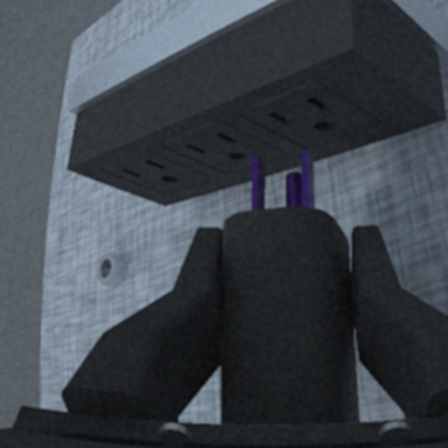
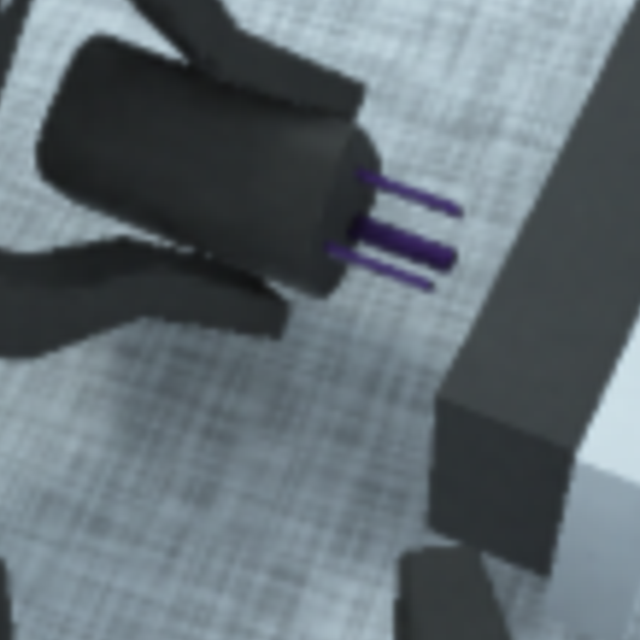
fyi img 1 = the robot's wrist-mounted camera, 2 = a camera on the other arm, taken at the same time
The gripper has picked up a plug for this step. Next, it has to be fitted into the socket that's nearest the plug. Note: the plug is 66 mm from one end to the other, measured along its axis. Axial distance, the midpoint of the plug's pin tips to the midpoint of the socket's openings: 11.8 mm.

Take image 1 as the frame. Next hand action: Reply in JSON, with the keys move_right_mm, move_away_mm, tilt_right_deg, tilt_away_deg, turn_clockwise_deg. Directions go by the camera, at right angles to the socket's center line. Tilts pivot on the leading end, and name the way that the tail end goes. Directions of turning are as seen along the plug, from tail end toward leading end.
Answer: {"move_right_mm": 5.9, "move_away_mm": -3.8, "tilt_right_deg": 0, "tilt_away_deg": 3, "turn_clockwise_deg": -24}
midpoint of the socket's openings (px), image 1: (311, 118)
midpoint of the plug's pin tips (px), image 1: (288, 165)
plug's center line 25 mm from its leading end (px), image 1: (289, 258)
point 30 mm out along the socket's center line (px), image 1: (312, 228)
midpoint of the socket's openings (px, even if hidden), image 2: (502, 319)
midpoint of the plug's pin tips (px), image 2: (451, 256)
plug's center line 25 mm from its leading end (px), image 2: (308, 203)
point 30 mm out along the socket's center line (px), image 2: (329, 252)
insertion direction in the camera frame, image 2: [0.91, 0.33, -0.24]
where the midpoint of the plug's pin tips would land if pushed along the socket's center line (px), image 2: (519, 283)
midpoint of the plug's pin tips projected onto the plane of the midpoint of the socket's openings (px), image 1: (288, 124)
